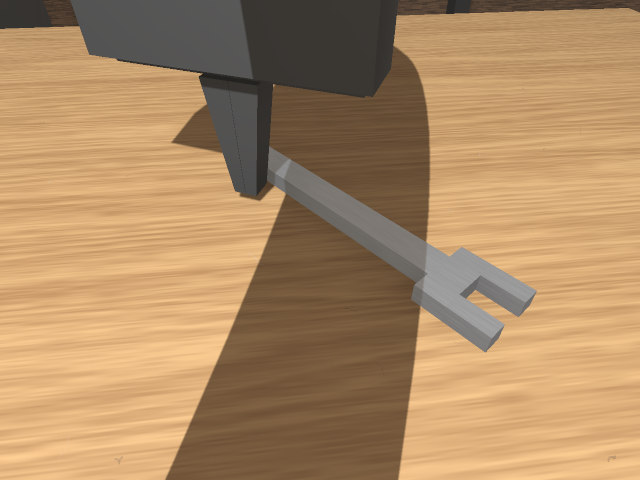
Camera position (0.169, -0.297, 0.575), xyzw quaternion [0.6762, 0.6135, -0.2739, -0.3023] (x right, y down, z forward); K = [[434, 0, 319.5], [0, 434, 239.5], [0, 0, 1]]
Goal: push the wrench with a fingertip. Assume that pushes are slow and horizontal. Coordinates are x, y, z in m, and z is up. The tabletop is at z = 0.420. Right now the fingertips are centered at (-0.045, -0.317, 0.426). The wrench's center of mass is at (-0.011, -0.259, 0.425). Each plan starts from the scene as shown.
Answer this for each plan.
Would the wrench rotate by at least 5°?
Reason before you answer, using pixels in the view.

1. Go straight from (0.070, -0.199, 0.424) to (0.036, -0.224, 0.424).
Center of mass: (356, 220)
Path: (530, 334) to (446, 280)
The line of the push goes through the center of mass.
That leaves almost no lever to turn it.
Answer: No.

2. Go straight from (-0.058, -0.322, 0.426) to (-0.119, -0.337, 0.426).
Center of mass: (356, 220)
Path: (243, 177) to (225, 131)
Looking along the push, its line passes 0.050 m left of the center of mass.
The fingertip meets that side 67° from head-on, so it slides along it, and the force ends up near the center of mass.
Answer: No.
